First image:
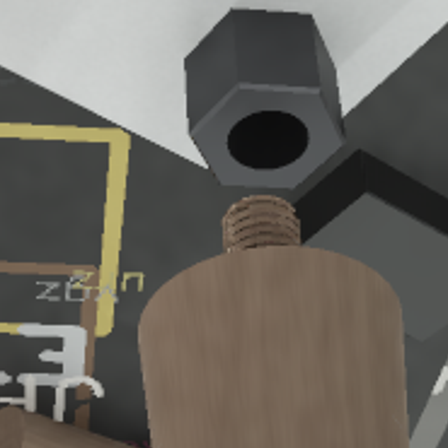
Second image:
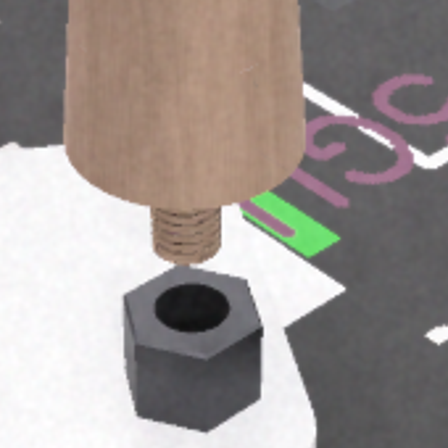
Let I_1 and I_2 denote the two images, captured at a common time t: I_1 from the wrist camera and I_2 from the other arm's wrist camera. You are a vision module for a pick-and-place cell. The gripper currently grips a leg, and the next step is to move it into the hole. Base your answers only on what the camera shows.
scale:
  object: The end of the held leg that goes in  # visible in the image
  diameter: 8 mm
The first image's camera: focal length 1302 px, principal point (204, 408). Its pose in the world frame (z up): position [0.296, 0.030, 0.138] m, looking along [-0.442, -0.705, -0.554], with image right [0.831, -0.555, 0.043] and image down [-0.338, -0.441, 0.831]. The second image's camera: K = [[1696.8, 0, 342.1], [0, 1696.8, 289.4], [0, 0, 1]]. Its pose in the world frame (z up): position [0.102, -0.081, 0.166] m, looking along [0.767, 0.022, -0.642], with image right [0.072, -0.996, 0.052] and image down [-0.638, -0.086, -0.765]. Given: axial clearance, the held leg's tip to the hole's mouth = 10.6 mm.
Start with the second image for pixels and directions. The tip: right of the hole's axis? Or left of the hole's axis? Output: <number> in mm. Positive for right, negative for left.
-0.6
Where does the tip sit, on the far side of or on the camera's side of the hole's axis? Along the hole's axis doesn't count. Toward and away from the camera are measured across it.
camera's side
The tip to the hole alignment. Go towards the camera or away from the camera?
away
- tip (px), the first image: (259, 219)
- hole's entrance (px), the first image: (268, 141)
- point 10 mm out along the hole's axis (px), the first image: (274, 210)
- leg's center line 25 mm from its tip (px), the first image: (278, 422)
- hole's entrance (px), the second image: (192, 307)
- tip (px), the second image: (186, 244)
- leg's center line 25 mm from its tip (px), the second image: (184, 52)
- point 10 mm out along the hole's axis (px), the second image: (191, 240)
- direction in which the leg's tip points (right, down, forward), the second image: [-0.05, 0.77, 0.64]
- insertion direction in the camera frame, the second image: [-0.05, 0.77, 0.64]
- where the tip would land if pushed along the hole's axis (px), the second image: (187, 316)
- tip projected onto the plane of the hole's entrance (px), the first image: (253, 145)
